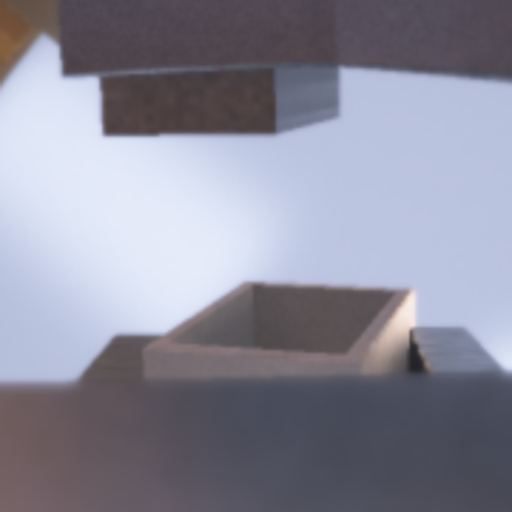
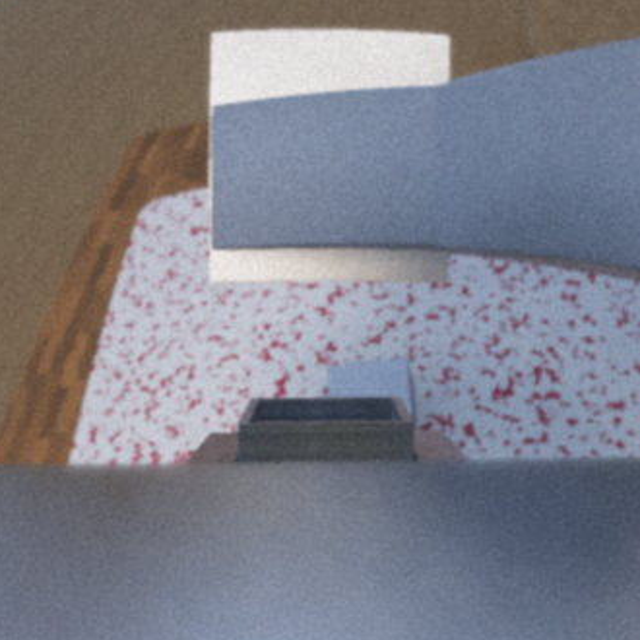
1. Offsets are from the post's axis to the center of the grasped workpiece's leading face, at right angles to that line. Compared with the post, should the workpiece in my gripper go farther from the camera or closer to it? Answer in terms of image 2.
It should go farther from the camera.

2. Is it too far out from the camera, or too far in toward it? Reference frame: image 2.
Too far in toward the camera, 6.7 mm.
